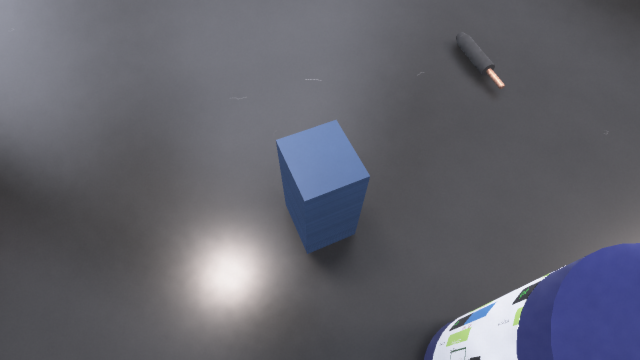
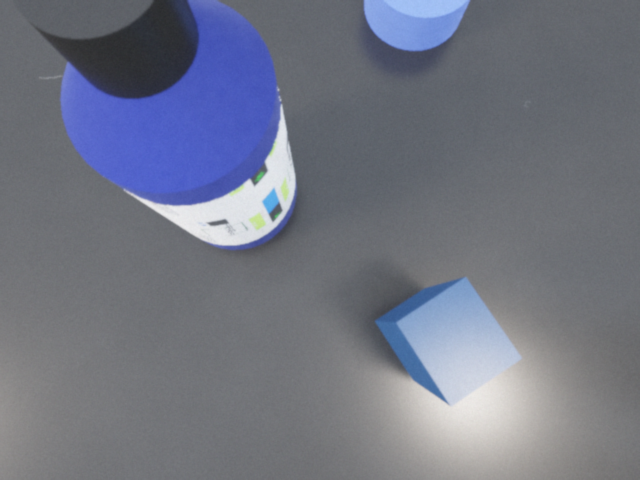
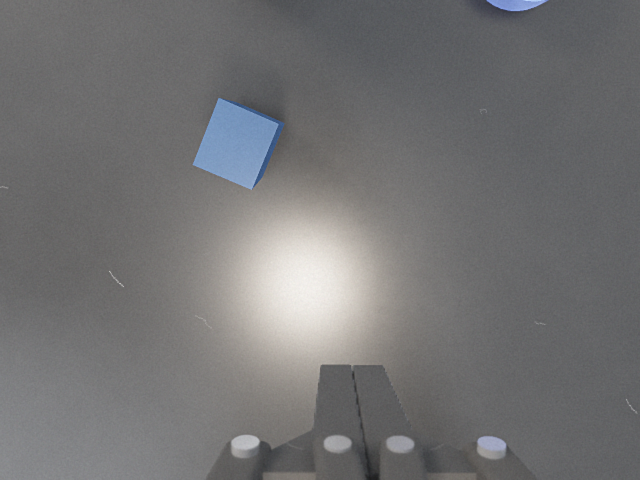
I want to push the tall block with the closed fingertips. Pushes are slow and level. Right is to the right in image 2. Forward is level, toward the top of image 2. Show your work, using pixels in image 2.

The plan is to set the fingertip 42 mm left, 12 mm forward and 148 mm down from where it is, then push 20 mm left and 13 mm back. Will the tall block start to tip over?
Center of mass: (435, 336)
Path: (524, 289) to (468, 326)
The push is 56 mm up, and the edge of the base is 14 mm past the center of mass.
Tipping takes table friction over about 0.2, and most tables have more.
Answer: Yes.
